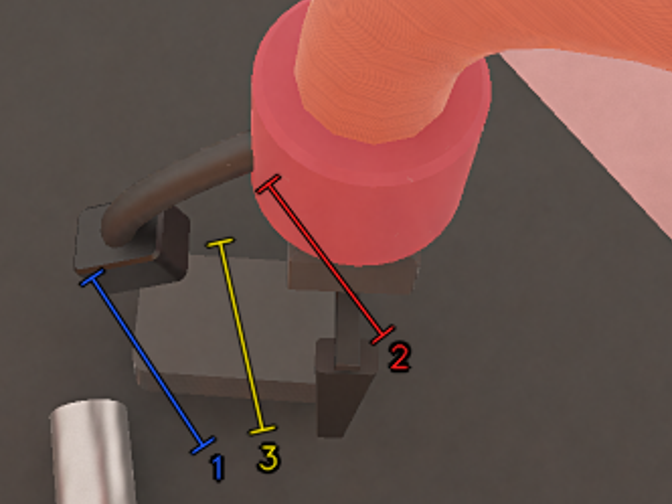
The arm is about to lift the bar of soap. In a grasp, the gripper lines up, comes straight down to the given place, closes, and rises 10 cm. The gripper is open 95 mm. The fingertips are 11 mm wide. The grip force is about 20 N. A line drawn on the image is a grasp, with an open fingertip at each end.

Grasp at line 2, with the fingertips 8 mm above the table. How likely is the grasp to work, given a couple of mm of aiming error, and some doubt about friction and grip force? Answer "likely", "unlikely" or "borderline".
unlikely
